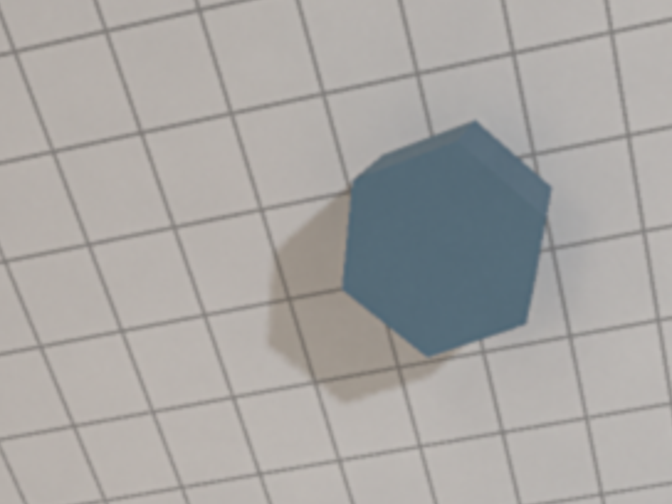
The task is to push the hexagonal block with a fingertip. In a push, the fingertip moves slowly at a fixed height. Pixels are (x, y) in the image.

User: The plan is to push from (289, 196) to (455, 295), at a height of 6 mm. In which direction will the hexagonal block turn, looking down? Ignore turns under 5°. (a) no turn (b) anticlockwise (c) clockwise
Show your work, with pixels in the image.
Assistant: In the image, it goes mostly right.
The center of mass is at (451, 236). Projected to the push's height, it's at (458, 224).
The push's line passes below the center of mass.
Pushing right, below the center of mass, turns it counterclockwise.
Answer: b
